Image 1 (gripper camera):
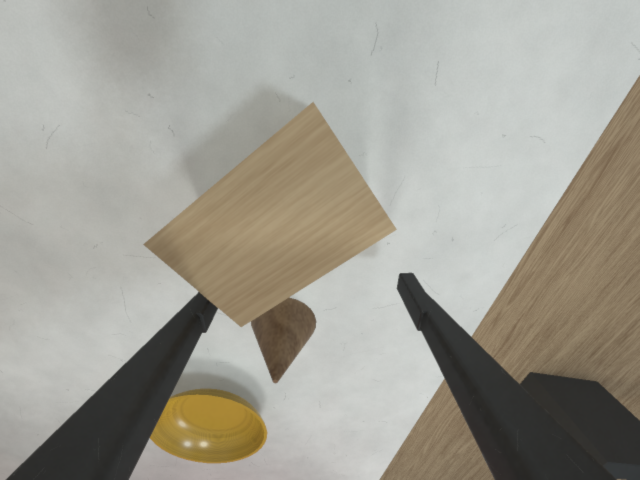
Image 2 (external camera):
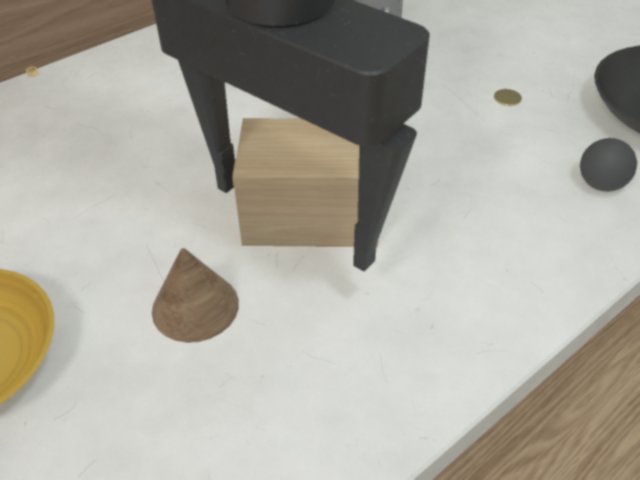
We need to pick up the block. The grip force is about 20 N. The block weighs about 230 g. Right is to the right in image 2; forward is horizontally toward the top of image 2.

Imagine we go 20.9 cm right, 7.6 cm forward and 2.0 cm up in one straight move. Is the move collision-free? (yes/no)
no
